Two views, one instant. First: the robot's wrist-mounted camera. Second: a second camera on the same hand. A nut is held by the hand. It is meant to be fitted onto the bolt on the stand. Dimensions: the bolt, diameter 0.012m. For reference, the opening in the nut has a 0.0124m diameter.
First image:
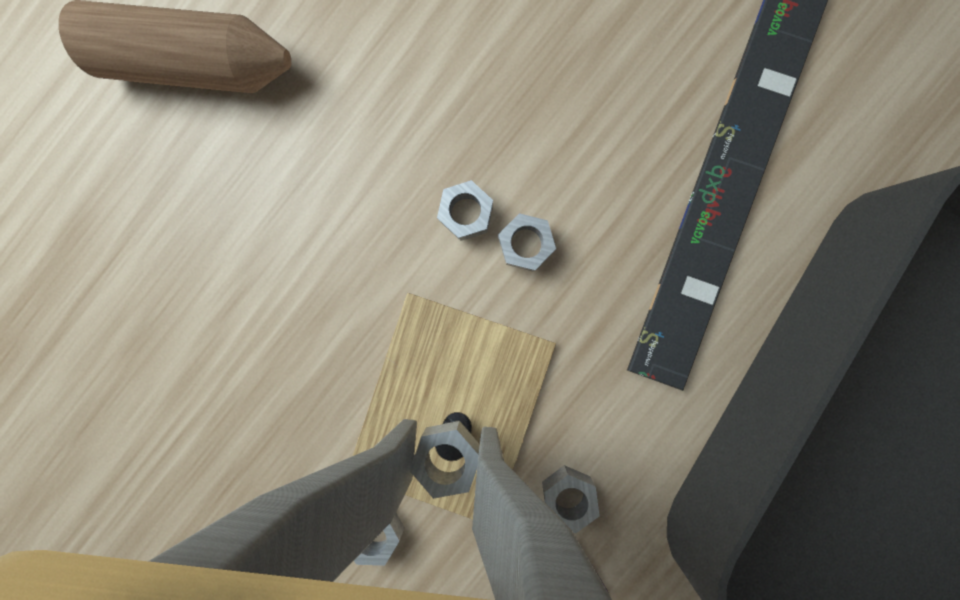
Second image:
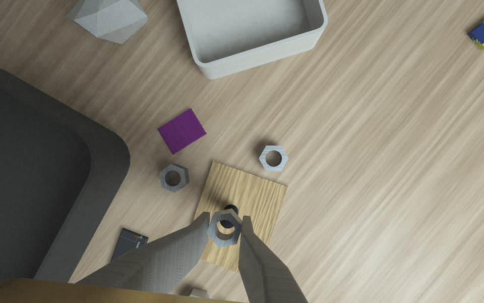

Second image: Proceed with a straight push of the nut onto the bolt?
Yes. It's lined up and straight, so guide it straight on.
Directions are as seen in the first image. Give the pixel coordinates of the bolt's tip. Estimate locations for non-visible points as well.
[451, 445]
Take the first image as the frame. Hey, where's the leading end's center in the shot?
[448, 452]
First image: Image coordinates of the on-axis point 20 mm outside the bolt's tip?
[443, 466]
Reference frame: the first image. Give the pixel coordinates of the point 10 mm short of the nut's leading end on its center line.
[444, 464]
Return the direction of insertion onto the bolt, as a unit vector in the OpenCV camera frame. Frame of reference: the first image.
[0.04, 0.00, 1.00]
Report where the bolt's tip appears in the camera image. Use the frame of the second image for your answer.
[227, 220]
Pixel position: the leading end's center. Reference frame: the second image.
[226, 224]
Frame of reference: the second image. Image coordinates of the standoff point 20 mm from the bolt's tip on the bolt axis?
[224, 230]
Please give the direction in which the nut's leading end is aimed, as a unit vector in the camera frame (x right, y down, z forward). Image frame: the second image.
[0.05, 0.00, 1.00]
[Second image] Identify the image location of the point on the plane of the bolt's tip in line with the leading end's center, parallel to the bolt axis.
[227, 220]
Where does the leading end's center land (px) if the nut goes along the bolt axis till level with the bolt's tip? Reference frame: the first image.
[451, 444]
